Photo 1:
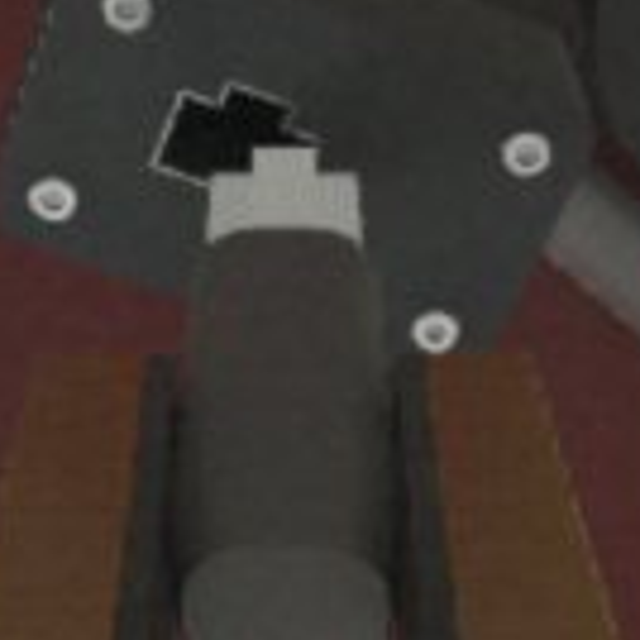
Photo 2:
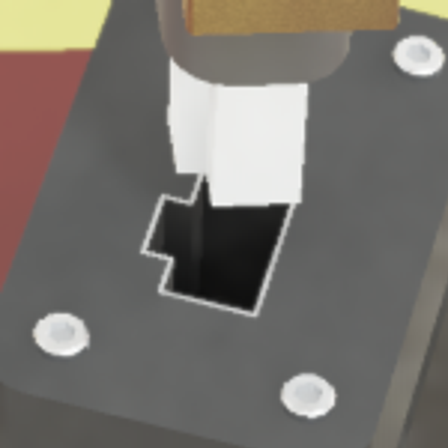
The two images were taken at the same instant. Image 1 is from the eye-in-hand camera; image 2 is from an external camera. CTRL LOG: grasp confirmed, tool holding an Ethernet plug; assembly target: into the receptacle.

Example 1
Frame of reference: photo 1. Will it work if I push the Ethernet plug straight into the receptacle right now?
Not yet. Twist the Ethernet plug 21.8° clockwise, as seen from its tail end. Shift the Ethernet plug 4.1 mm left and 1.5 mm toward the camera. Then push it straight in.
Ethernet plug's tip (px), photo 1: (284,208)
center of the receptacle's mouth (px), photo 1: (236,153)
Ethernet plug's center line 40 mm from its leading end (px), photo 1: (284,518)
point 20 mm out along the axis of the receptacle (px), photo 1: (229,273)
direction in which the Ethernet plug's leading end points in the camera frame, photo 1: [0.02, -0.43, 0.90]
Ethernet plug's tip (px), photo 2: (246,147)
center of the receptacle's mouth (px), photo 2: (228,243)
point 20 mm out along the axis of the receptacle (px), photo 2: (235,77)
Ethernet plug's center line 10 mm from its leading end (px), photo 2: (250,62)
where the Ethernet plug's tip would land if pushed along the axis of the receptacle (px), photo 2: (243,201)
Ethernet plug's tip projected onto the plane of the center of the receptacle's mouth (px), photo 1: (283,170)
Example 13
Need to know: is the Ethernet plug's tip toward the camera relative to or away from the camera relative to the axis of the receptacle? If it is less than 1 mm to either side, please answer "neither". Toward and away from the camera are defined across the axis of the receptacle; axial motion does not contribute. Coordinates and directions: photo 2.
away
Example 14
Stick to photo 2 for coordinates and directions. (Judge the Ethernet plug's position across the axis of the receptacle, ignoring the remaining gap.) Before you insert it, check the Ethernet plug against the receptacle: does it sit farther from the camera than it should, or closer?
Farther
